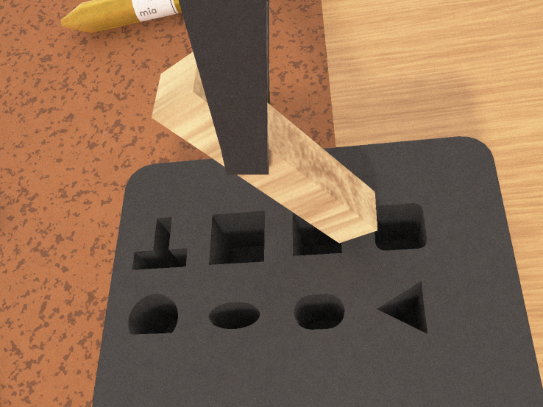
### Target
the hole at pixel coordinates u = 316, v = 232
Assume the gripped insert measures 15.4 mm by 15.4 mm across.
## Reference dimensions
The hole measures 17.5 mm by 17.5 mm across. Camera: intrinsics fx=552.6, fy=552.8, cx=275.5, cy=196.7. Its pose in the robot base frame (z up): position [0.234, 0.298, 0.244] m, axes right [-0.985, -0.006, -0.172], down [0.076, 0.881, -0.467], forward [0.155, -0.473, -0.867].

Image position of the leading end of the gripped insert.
(357, 217)

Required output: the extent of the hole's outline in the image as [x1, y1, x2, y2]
[292, 208, 341, 255]

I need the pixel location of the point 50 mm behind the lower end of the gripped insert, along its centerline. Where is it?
(262, 147)

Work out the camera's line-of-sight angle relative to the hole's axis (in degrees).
25°

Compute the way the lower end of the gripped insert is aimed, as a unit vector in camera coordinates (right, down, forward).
[0.64, 0.43, 0.63]

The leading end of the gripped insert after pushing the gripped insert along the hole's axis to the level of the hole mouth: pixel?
(357, 225)

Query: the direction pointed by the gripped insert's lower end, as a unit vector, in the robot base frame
[-0.50, 0.08, -0.86]

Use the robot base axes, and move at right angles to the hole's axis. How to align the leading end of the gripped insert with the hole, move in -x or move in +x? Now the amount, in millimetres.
+x, 15.0 mm

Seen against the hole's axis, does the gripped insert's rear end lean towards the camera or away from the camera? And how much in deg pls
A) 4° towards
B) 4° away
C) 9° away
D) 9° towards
C

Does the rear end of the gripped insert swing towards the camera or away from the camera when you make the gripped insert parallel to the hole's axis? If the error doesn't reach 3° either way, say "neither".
Towards

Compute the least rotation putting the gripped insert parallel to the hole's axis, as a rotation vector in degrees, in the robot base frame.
[-5, -30, 0]

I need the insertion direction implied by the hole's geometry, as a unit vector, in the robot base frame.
[0.00, 0.00, -1.00]

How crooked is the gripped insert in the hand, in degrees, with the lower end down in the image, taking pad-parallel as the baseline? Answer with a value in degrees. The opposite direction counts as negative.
3

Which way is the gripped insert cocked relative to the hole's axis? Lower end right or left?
Right

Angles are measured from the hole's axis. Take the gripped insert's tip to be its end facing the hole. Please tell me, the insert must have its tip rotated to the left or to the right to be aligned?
To the left.
